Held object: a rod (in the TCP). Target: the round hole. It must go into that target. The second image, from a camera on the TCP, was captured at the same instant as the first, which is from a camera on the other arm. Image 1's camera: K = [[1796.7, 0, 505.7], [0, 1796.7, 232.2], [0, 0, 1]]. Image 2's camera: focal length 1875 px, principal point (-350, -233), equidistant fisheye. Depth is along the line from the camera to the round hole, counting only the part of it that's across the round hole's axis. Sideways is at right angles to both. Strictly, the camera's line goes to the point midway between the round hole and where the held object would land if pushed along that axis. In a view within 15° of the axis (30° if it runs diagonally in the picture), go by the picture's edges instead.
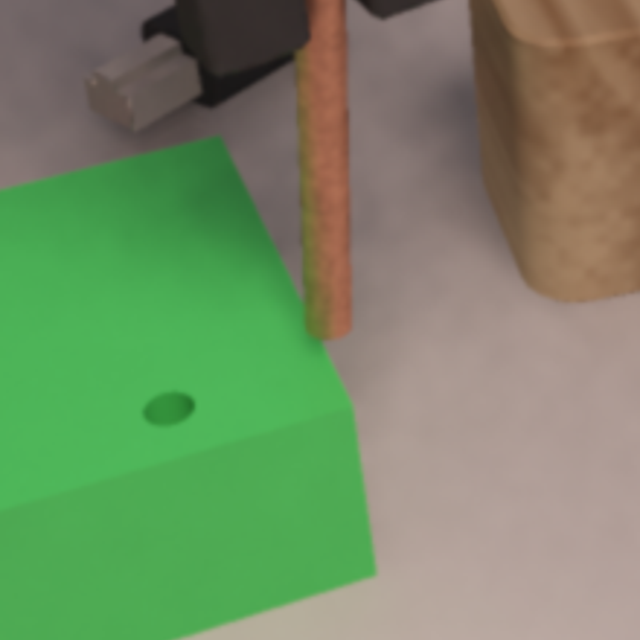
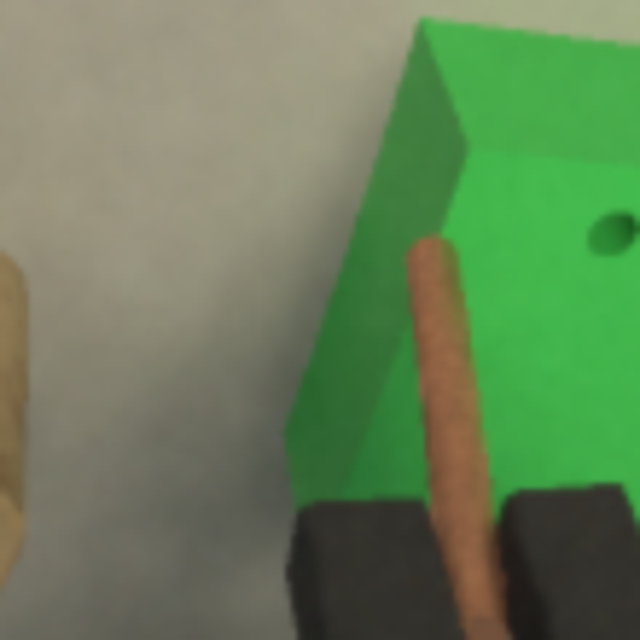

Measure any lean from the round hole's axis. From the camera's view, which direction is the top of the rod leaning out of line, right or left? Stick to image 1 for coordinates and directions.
Right
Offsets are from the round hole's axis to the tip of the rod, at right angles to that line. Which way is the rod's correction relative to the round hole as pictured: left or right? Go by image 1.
Left
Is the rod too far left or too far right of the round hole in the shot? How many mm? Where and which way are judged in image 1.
Right, 19.4 mm
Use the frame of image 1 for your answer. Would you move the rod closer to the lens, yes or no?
Yes
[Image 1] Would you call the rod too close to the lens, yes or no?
No
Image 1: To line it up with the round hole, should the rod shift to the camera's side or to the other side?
the camera's side
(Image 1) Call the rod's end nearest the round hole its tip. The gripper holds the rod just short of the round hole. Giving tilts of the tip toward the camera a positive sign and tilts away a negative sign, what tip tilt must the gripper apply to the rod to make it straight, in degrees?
-2°
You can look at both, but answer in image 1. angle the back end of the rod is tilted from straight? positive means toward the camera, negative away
-2°
